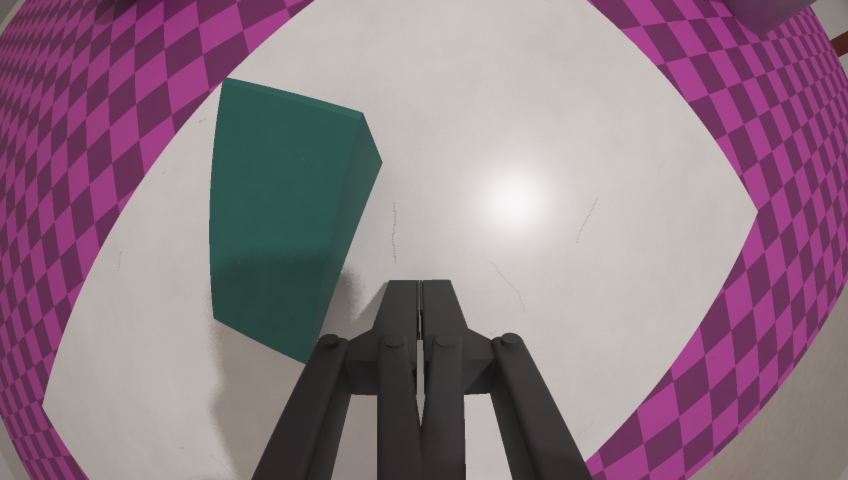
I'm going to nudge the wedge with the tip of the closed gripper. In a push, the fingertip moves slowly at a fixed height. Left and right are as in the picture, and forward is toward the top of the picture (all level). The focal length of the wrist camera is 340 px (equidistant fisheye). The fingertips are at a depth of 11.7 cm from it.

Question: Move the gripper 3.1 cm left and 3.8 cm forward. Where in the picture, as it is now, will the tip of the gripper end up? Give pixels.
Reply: (332, 185)

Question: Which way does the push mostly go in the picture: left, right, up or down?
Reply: up

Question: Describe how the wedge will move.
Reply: It slides, and turns counterclockwise by about 20° (seen from above).

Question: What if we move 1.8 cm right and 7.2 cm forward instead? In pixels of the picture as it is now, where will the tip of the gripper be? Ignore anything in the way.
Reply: (466, 97)
